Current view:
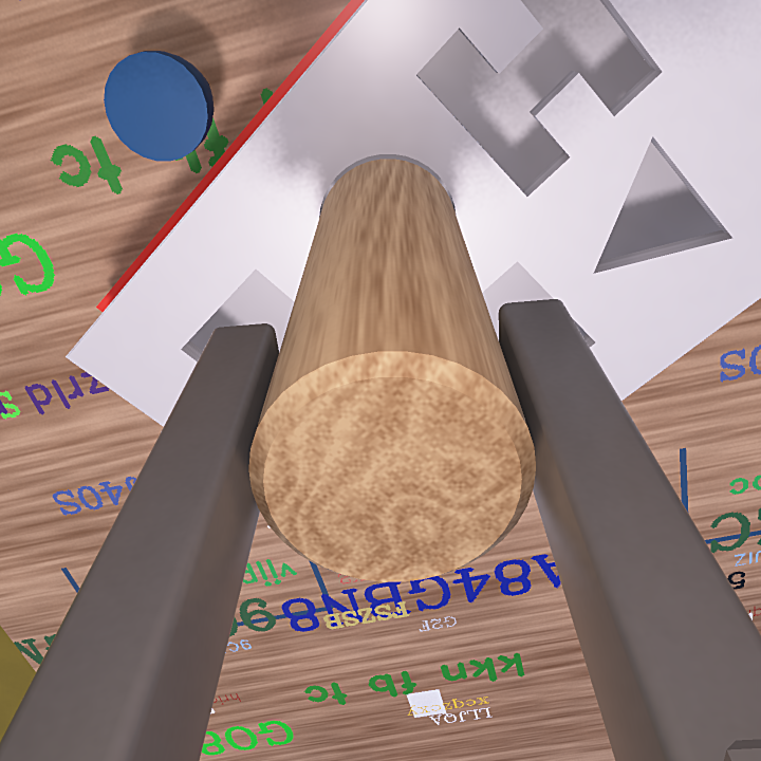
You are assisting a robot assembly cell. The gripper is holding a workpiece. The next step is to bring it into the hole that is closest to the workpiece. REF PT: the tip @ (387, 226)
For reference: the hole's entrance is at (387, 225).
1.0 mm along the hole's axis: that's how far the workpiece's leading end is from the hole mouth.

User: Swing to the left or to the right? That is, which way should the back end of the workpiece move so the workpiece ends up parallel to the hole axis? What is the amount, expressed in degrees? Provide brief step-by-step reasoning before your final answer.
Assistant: Tip at (387, 226)
50 mm back along its center line: (389, 327)
If it were straight, that would be at (389, 327)
The difference has a component of 0.0 px to the left
At about 6.95 px/mm, that's 0.0 / 6.95 = 0.0 mm
Its back end leans asin(0.0 / 50) = 0° that way
=> 0 degrees
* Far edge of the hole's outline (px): (388, 289)
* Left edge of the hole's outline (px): (319, 226)
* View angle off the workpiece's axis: 16 degrees
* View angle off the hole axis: 16 degrees
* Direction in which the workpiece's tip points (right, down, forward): [0.00, -0.49, 0.87]
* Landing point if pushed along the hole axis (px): (387, 225)
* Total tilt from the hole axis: 0 degrees
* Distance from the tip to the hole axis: 0.0 mm
